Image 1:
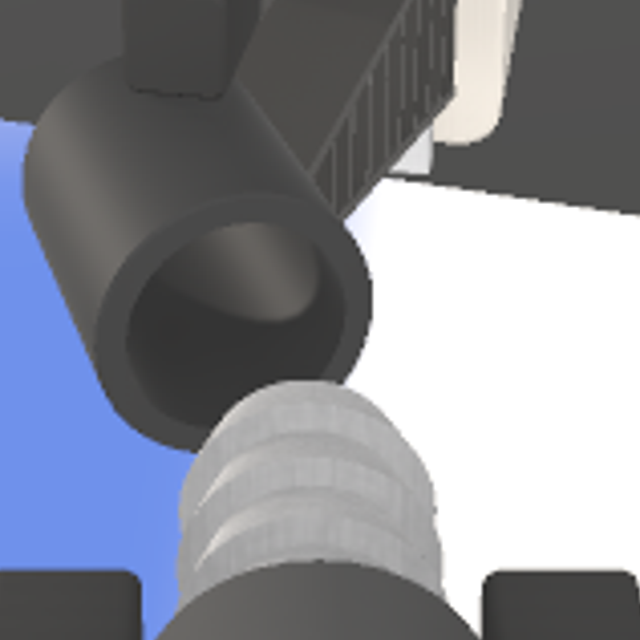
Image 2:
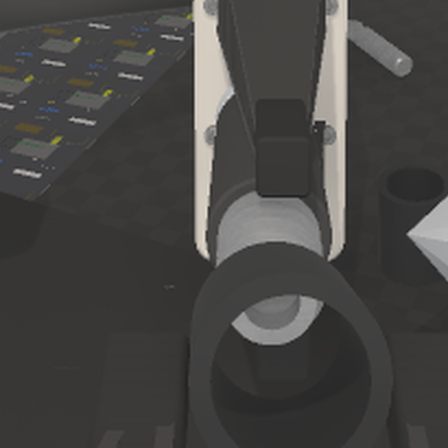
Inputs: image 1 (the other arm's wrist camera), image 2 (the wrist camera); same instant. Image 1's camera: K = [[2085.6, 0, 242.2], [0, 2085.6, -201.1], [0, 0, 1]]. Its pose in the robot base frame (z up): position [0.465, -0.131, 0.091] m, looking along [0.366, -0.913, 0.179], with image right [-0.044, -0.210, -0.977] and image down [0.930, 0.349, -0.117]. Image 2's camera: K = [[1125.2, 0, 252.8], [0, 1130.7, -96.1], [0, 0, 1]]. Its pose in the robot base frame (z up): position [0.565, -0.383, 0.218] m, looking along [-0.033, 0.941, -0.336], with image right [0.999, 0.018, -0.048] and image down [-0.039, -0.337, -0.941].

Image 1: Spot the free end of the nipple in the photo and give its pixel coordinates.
(305, 462)

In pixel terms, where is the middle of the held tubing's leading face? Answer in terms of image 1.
(237, 327)

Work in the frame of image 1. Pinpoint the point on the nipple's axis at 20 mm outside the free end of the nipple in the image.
(298, 298)

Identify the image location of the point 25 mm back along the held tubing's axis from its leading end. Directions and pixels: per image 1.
(153, 179)

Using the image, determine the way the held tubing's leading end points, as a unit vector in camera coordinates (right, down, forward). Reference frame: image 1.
[0.30, 0.28, -0.91]

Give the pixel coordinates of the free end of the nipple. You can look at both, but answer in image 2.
(271, 302)

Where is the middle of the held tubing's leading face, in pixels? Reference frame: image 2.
(275, 328)

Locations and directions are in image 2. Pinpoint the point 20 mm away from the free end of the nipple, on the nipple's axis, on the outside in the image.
(274, 377)

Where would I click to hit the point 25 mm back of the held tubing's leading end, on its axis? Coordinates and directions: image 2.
(289, 374)

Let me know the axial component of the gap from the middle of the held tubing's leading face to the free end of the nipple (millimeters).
16.3 mm

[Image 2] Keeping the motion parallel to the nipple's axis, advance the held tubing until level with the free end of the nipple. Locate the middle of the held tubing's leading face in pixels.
(272, 272)

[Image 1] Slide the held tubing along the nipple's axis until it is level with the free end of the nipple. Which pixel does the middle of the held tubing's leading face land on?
(237, 464)

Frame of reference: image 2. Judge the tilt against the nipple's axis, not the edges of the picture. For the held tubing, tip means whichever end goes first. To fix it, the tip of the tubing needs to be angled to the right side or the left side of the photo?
It needs to be angled to the right side.

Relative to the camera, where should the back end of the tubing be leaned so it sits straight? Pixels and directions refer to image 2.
Away from the camera

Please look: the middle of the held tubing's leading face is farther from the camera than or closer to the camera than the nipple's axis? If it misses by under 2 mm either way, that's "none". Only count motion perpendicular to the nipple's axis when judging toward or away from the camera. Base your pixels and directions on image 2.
closer

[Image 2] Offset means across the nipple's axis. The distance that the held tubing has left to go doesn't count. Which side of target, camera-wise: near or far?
Near.

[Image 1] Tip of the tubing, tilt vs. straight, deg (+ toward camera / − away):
2°

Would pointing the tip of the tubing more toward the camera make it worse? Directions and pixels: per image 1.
Yes
